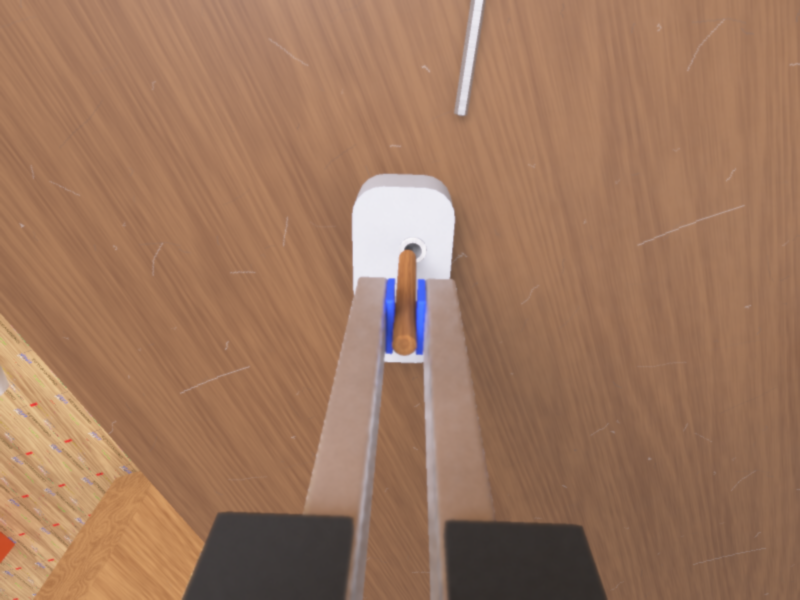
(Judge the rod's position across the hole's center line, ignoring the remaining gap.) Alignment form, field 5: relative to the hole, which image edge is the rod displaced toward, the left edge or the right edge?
Left edge
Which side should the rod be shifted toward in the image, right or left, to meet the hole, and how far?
Right, 2.0 mm
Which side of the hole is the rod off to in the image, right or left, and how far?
Left, 2.0 mm
